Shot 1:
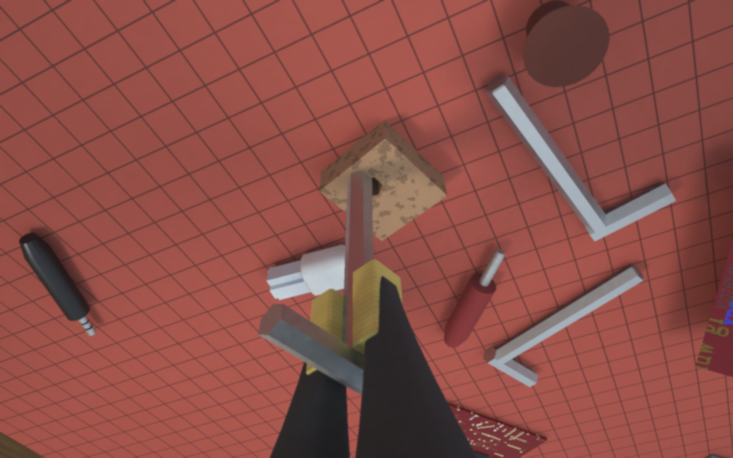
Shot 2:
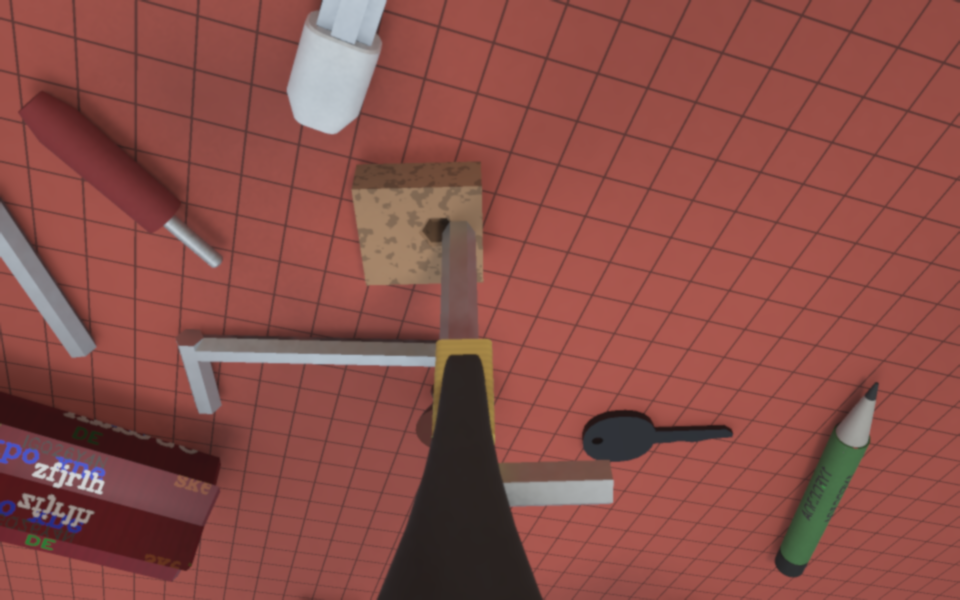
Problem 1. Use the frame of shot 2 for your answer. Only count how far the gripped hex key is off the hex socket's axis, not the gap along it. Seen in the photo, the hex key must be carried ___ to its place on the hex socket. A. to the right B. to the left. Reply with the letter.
B
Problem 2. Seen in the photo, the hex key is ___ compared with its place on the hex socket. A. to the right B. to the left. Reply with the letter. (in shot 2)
A
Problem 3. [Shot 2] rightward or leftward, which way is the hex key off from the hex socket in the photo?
rightward
